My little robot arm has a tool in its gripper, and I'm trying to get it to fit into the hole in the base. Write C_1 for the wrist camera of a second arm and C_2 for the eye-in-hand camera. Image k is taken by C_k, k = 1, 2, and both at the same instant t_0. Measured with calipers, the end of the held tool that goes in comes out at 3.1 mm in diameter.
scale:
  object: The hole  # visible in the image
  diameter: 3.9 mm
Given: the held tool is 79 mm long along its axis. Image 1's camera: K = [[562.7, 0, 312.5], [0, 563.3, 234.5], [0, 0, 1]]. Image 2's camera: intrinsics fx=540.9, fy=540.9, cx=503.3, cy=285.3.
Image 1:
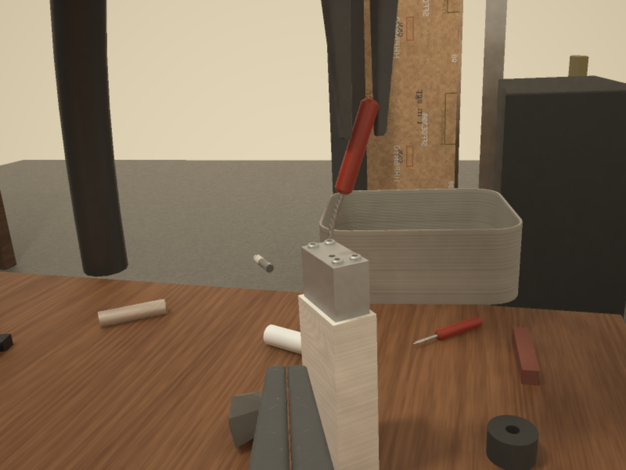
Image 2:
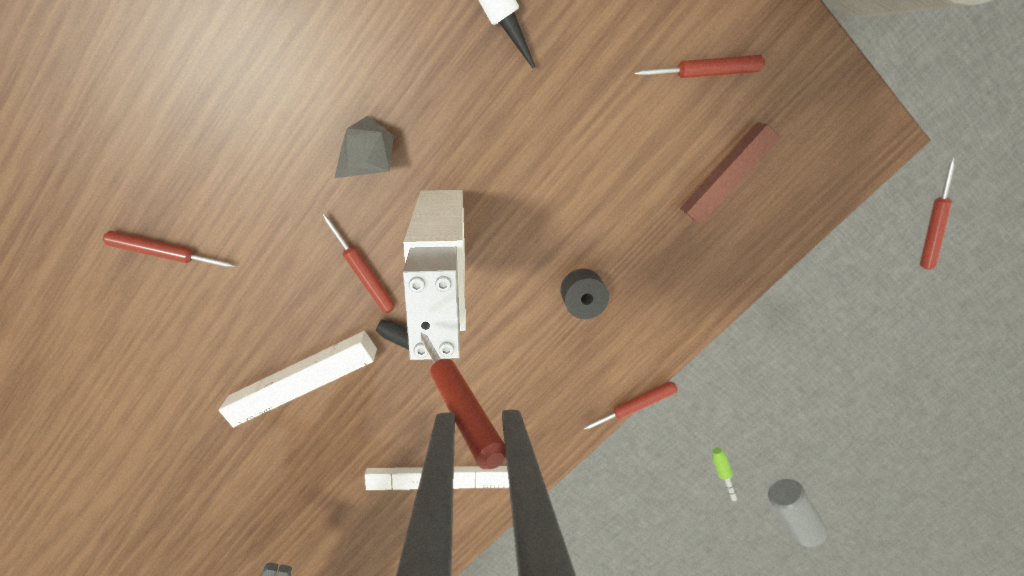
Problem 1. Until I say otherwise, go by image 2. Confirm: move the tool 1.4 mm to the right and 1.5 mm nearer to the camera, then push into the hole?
No. That move goes the wrong way. Swing the tool's tail end 20.0 degrees to the left, pivoting on its tip. Move the tool 1.4 mm to the right and 1.5 mm further from the camera. Then push it straight in.
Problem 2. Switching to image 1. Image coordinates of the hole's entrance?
x=332, y=255
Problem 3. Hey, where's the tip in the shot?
x=328, y=239
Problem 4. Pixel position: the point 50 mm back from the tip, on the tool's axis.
x=355, y=152
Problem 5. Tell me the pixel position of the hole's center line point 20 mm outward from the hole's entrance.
x=330, y=221
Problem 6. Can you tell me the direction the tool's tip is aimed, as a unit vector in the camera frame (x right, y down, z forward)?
[-0.28, 0.94, 0.21]
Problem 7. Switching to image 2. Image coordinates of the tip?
x=421, y=332
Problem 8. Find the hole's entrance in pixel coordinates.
x=425, y=325
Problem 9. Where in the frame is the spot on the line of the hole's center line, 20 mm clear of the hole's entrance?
x=422, y=348
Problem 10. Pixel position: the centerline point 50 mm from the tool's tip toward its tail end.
x=461, y=403
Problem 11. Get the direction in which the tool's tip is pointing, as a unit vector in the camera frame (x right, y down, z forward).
[-0.40, -0.41, 0.82]
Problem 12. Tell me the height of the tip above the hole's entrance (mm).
9.6 mm
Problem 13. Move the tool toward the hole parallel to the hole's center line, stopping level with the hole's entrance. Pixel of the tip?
x=422, y=322
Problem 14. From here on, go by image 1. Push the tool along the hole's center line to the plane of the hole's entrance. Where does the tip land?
x=328, y=255
